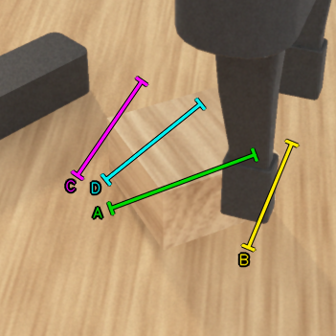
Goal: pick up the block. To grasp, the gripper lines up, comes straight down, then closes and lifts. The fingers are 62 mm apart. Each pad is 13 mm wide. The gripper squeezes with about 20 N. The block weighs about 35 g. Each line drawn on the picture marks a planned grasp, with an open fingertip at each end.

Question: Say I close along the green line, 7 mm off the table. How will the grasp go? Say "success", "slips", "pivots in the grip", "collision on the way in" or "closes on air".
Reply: success
